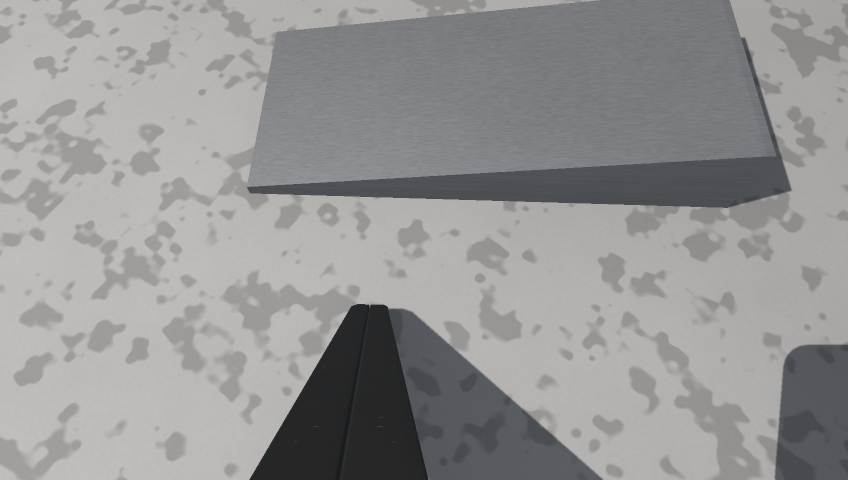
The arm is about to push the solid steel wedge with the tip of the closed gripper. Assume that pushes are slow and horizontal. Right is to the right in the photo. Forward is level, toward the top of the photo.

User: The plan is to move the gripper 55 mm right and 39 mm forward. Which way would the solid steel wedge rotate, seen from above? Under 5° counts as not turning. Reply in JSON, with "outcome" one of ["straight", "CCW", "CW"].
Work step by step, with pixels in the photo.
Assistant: The push goes from (370, 312) to (598, 164).
In the photo, it goes mostly right.
The center of mass is at (548, 100). Projected to the push's height, it's at (545, 109).
The push's line passes below the center of mass.
Pushing right, below the center of mass, turns it counterclockwise.
Answer: {"outcome": "CCW"}
